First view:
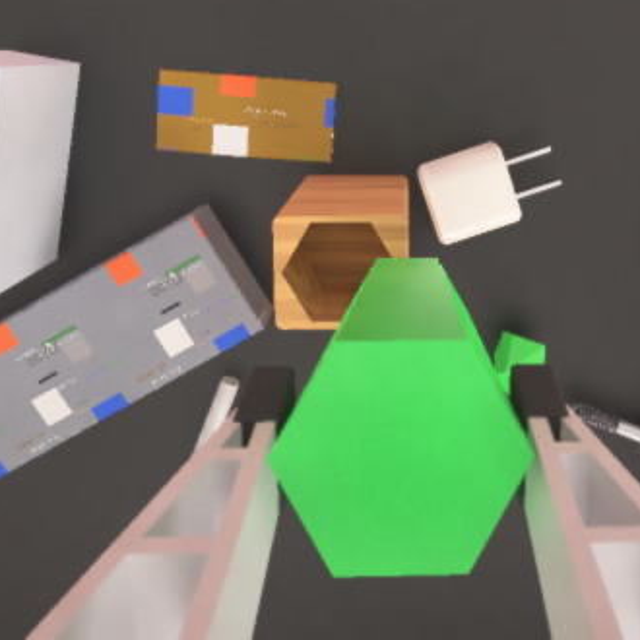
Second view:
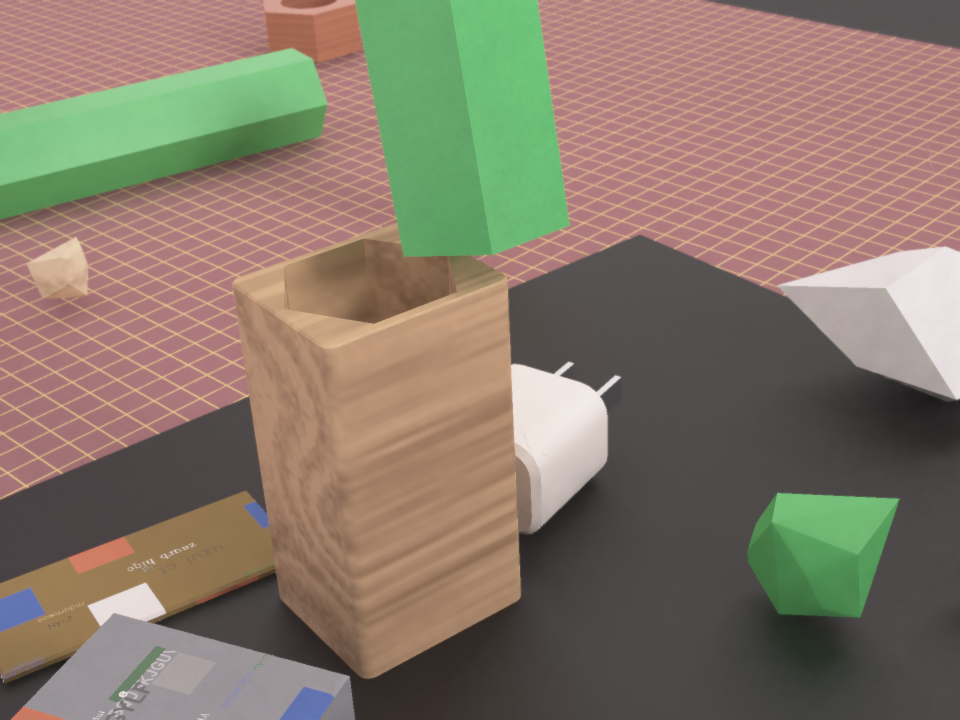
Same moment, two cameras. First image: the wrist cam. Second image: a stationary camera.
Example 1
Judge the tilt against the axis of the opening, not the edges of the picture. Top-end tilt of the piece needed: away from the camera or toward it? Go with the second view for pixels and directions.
The top end needs tilting 8.5° toward the camera.

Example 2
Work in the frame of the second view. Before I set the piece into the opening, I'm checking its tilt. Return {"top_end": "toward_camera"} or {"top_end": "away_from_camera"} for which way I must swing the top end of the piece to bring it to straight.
{"top_end": "toward_camera"}

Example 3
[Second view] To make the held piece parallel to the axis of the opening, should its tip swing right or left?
Left

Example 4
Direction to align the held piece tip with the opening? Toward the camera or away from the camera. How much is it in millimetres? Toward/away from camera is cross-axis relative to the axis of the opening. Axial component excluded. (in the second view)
3.0 mm toward

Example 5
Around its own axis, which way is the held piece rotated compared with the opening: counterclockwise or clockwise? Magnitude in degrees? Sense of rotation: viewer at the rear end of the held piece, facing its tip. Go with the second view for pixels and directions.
0.2 degrees clockwise

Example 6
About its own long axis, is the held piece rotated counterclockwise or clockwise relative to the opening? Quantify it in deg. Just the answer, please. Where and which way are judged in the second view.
0.2 degrees clockwise

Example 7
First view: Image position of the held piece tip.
(407, 309)

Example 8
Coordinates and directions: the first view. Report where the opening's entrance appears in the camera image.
(341, 272)

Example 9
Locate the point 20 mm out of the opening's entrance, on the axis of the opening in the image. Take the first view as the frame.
(335, 294)

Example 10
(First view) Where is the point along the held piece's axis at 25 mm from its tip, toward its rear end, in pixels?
(406, 323)

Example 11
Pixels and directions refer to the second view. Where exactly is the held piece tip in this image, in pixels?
(481, 228)

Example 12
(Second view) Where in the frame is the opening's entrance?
(368, 278)

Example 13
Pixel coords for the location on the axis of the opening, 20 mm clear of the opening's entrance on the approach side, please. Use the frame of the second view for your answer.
(358, 173)

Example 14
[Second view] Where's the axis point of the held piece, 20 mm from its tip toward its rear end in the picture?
(463, 117)

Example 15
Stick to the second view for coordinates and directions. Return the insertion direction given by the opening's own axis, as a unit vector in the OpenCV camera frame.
[0.05, 0.87, 0.50]

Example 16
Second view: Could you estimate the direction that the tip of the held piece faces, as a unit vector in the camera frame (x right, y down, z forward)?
[0.16, 0.92, 0.37]

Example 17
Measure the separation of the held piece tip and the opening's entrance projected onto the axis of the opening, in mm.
6.8

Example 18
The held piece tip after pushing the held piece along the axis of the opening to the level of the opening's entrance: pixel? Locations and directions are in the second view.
(483, 262)

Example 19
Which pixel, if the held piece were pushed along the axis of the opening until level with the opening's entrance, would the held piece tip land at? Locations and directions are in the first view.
(407, 301)

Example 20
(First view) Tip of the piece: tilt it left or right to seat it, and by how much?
Left by 1.7°

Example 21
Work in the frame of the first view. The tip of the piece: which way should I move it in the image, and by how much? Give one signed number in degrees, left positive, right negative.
1.7°
